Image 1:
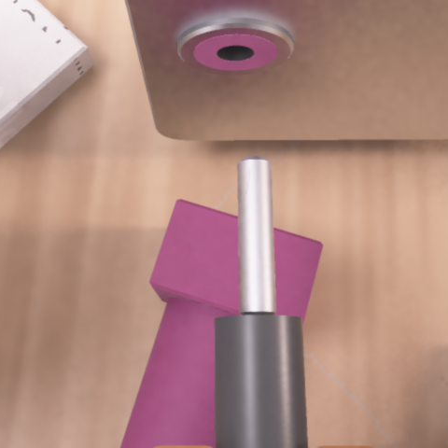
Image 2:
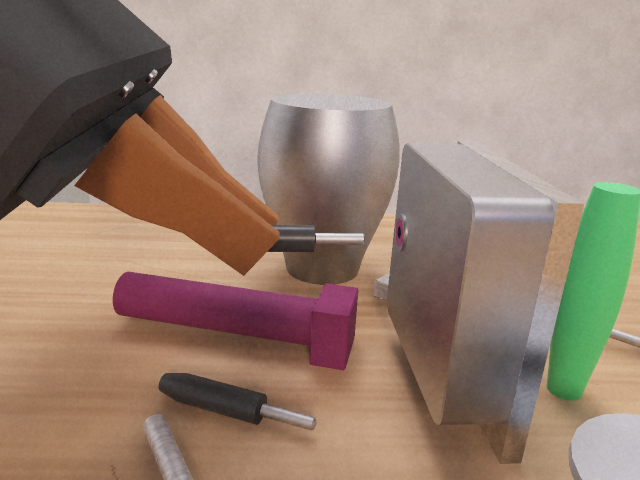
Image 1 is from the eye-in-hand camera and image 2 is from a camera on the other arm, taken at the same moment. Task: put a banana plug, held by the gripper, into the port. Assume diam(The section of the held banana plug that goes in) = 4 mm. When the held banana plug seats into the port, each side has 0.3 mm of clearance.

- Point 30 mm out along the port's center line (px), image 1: x=239, y=308
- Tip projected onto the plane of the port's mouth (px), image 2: x=400, y=239
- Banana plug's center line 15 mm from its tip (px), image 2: x=322, y=238
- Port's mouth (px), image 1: x=235, y=53
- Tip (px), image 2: x=364, y=239
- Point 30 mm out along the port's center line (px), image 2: x=315, y=231

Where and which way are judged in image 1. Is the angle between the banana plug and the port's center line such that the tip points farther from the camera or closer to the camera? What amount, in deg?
0 deg

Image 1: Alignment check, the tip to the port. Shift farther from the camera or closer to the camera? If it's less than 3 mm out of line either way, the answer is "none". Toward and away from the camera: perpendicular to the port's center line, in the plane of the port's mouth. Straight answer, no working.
none

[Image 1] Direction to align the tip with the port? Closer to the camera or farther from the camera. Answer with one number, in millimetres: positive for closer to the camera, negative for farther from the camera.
1.9

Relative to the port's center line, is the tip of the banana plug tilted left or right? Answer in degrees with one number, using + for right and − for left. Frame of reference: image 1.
0
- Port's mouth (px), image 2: x=399, y=232
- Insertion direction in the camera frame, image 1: [0.00, -0.94, 0.35]
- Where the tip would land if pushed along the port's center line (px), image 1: x=251, y=59

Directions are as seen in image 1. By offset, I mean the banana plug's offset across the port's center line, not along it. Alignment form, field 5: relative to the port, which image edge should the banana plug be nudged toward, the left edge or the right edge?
Left edge
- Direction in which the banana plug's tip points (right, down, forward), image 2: [0.99, 0.01, 0.10]
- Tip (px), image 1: x=254, y=159
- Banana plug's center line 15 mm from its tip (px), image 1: x=257, y=290
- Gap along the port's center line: 12.9 mm

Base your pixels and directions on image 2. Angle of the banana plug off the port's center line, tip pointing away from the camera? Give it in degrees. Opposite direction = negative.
0
